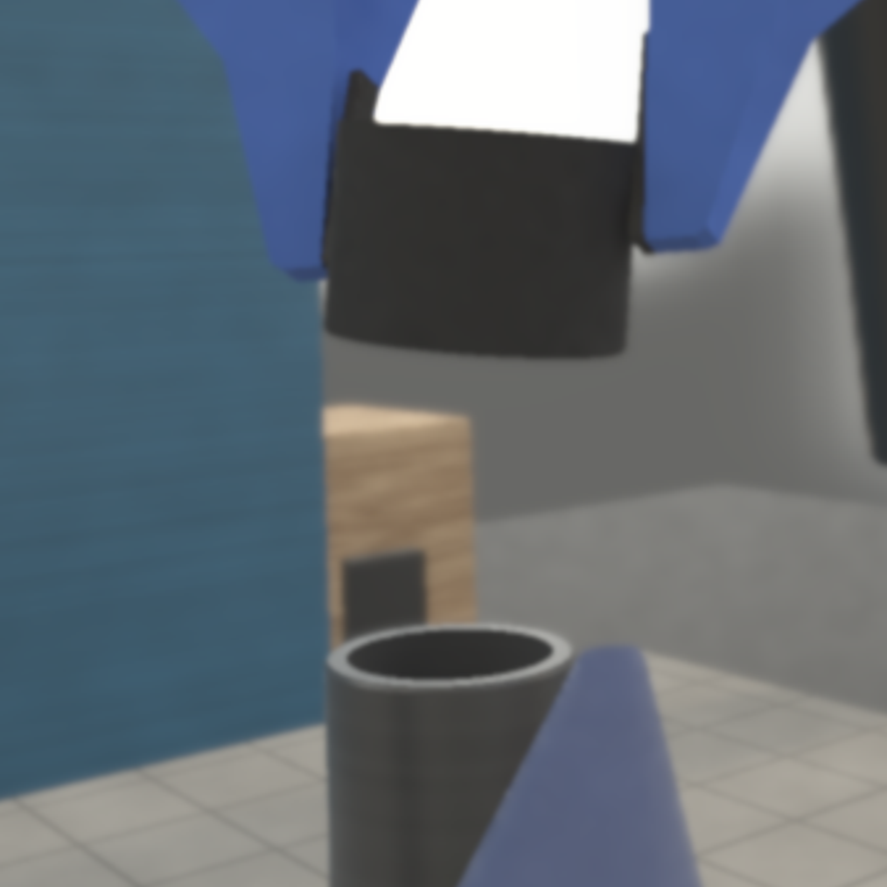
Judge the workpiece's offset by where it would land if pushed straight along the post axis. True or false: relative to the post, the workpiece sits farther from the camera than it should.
False

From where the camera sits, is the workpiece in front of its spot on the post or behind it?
in front

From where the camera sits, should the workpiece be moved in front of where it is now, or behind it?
behind

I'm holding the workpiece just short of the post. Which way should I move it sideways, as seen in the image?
Left.

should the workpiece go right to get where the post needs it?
no

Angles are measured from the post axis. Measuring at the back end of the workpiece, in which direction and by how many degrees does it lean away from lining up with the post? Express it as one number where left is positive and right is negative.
-6°

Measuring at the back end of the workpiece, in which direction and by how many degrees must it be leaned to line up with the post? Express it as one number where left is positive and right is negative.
+6°

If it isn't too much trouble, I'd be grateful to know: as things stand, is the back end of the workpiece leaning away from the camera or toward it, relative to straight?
Toward

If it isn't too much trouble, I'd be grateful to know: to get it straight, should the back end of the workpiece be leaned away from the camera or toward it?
Away

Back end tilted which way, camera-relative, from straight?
Toward the camera.
